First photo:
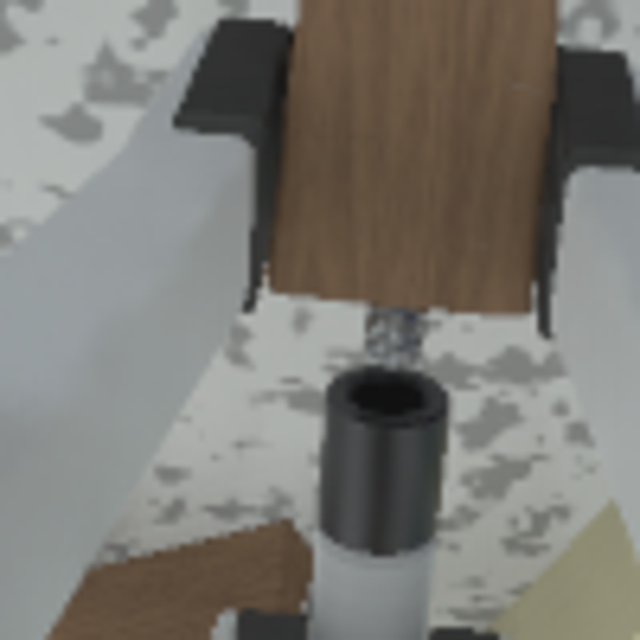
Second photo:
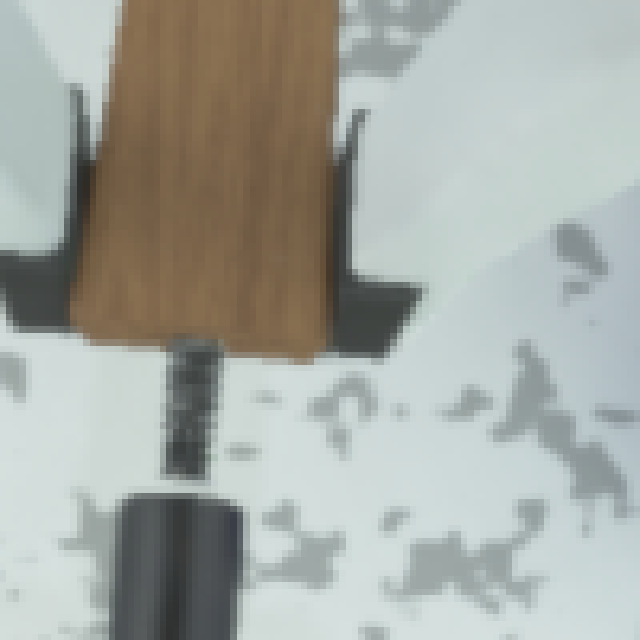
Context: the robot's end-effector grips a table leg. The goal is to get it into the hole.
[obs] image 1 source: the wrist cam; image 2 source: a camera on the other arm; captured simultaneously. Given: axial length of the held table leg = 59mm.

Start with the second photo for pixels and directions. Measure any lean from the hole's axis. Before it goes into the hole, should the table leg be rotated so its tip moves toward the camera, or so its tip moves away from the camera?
It should be rotated so its tip moves toward the camera.
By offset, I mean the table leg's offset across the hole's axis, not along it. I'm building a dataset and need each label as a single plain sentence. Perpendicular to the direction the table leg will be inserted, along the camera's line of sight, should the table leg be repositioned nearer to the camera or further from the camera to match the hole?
It should be repositioned nearer to the camera.
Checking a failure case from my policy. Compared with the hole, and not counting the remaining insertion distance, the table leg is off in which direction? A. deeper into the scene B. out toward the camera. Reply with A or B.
A
